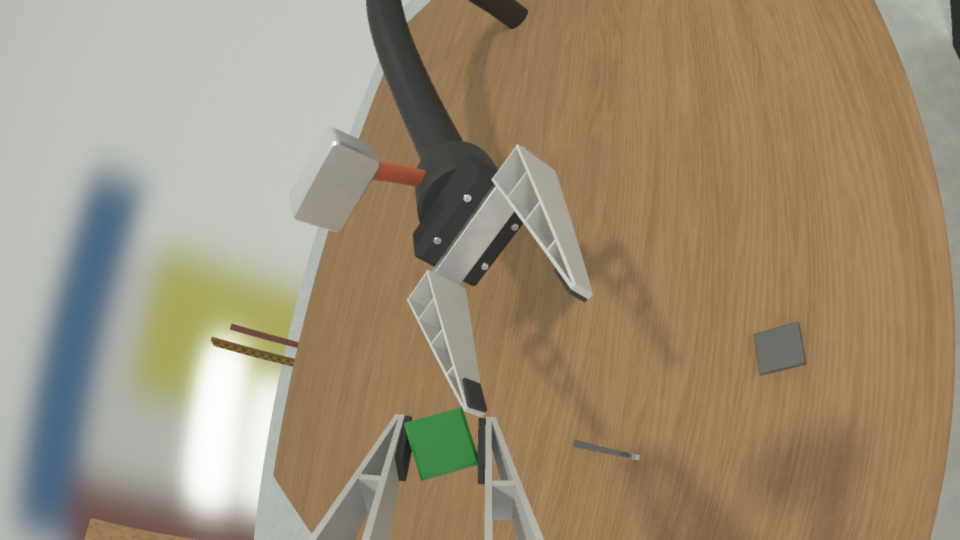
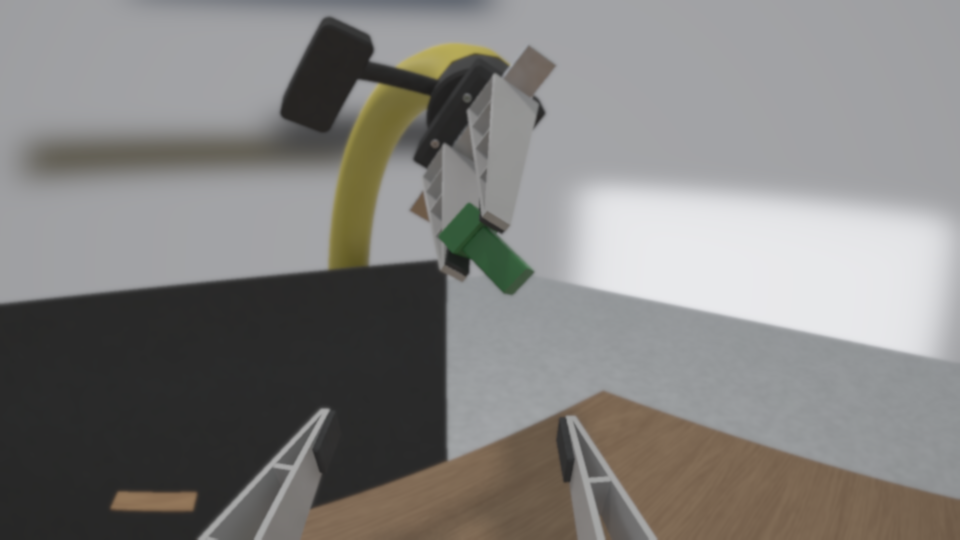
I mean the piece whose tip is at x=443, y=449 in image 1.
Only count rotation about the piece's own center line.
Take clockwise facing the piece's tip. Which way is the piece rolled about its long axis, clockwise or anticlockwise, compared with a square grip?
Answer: Clockwise
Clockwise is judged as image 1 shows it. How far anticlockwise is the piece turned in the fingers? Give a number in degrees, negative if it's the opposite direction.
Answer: 18.5
